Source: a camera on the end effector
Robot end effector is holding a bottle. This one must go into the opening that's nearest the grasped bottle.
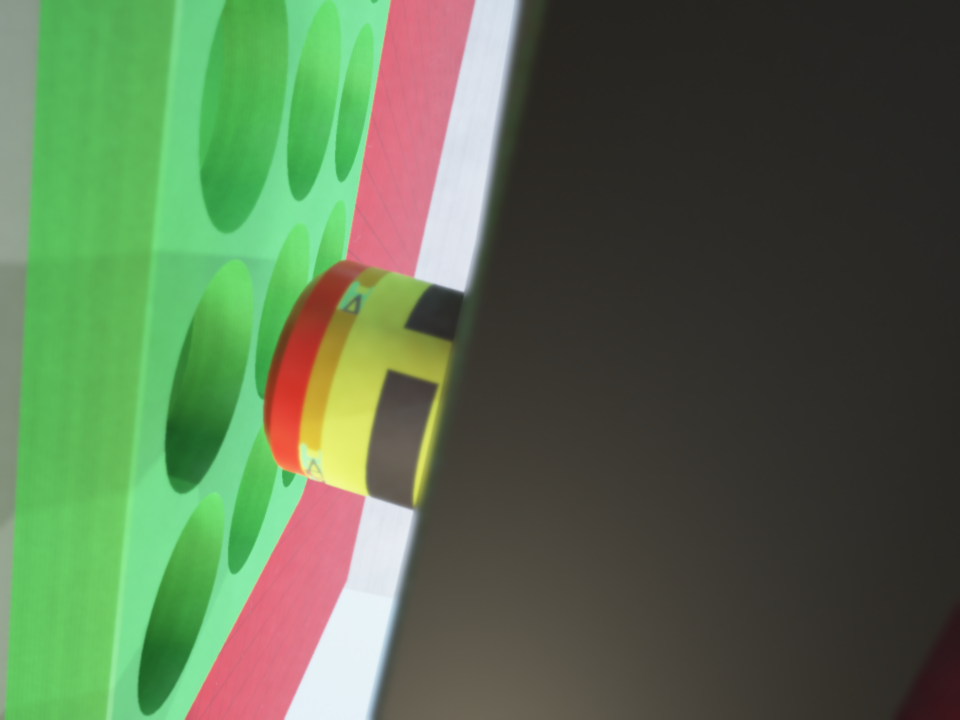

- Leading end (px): (307, 360)
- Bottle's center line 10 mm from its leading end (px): (378, 382)
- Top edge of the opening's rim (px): (242, 261)
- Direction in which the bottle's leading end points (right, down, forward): [-0.95, -0.28, 0.12]
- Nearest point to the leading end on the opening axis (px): (294, 394)
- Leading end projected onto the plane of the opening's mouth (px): (229, 343)
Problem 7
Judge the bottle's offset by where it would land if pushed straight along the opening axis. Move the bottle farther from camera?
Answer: No
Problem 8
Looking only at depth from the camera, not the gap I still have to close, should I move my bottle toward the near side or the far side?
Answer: Toward the near side.
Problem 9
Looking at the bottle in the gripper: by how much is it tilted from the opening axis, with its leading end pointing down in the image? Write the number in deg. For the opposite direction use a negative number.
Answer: -4.3
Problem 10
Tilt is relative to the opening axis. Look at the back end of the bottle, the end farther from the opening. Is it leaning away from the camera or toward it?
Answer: Toward it
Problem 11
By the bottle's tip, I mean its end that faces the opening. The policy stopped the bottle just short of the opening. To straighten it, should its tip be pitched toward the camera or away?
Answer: Its tip should be pitched toward the camera.
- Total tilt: 9.8°
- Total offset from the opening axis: 5.5 mm
